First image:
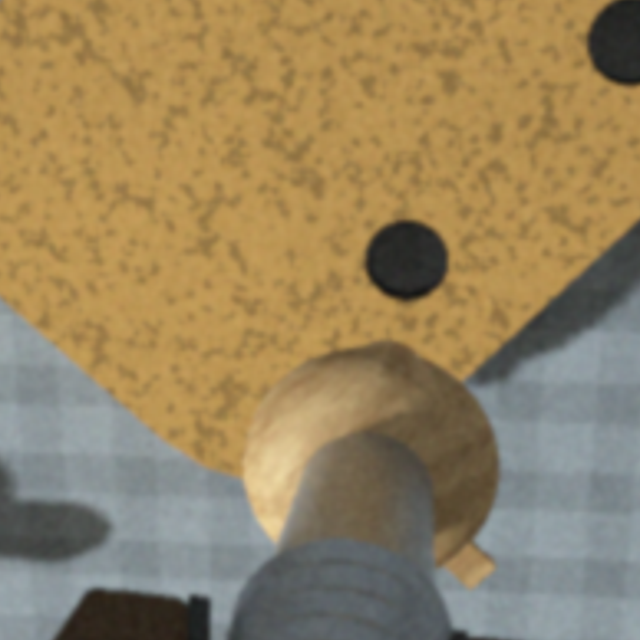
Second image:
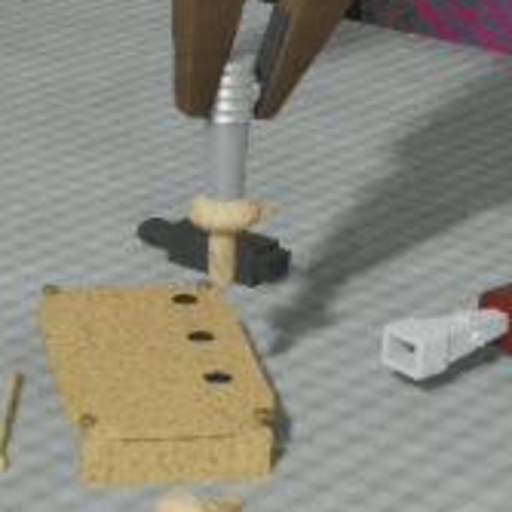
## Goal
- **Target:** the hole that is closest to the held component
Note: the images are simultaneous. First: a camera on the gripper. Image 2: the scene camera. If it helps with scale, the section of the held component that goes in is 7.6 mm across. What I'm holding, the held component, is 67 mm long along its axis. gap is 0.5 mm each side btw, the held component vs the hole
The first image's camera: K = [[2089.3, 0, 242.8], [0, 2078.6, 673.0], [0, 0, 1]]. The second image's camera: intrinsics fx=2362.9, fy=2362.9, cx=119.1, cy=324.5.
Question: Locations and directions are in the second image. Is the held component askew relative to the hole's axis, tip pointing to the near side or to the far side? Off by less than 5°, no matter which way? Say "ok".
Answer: ok
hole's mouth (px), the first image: (406, 260)
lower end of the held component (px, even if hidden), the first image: (388, 367)
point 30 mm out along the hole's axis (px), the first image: (387, 372)
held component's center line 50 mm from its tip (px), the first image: (341, 638)
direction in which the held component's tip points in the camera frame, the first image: [0.12, -0.50, 0.86]
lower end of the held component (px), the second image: (221, 284)
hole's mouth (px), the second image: (218, 377)
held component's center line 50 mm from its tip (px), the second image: (226, 115)
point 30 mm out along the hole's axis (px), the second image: (221, 280)
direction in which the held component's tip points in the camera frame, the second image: [-0.01, 0.93, 0.38]
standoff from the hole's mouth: 28.9 mm
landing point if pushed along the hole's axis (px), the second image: (217, 377)
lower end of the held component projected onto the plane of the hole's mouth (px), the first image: (406, 260)
